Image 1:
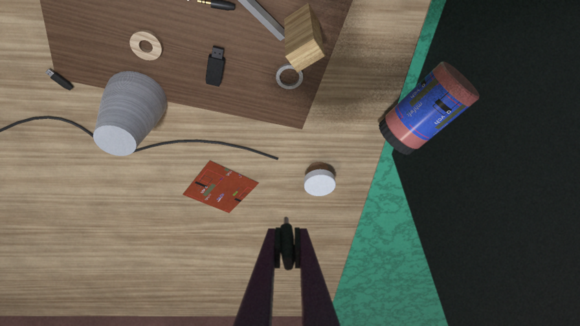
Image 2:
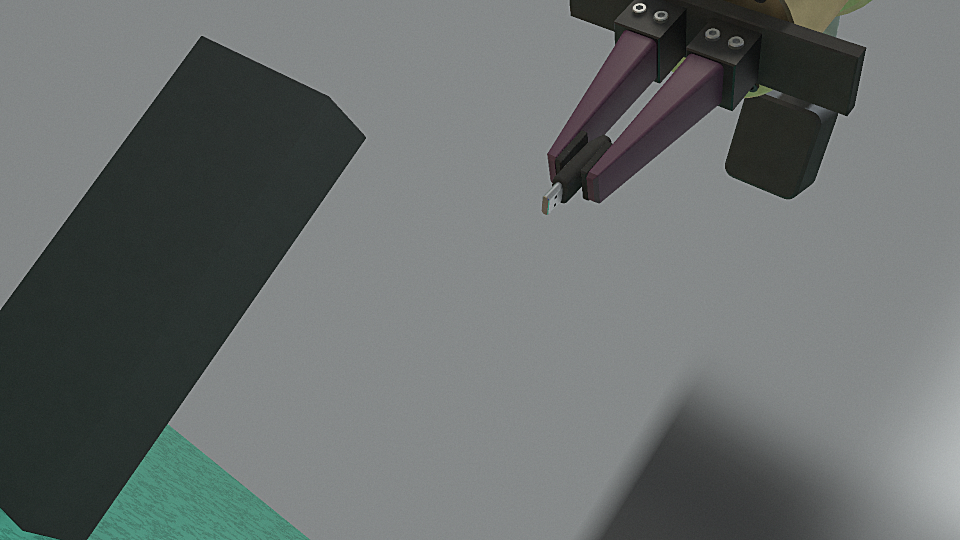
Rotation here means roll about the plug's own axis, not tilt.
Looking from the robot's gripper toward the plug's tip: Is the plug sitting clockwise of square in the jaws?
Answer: no
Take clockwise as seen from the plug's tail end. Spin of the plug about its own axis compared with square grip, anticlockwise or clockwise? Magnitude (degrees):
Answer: anticlockwise, 9 degrees
